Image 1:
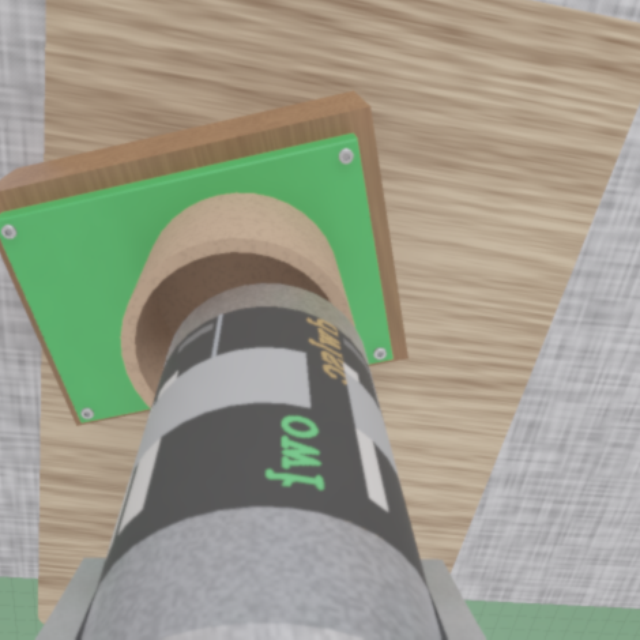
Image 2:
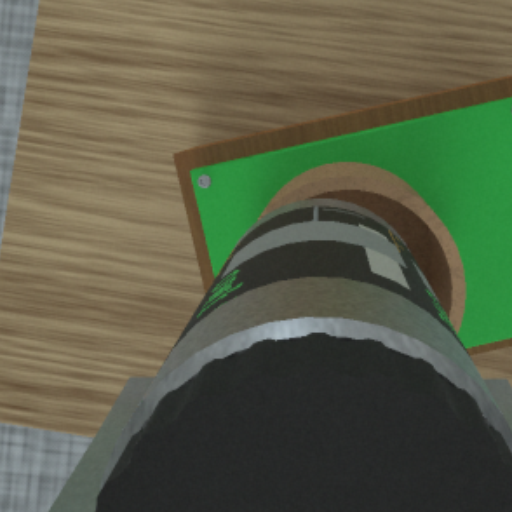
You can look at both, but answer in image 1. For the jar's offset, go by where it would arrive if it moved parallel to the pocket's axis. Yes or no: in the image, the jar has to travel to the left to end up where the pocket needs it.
Yes

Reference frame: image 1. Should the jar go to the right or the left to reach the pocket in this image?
The left

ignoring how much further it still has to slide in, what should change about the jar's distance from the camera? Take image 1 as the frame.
make it closer
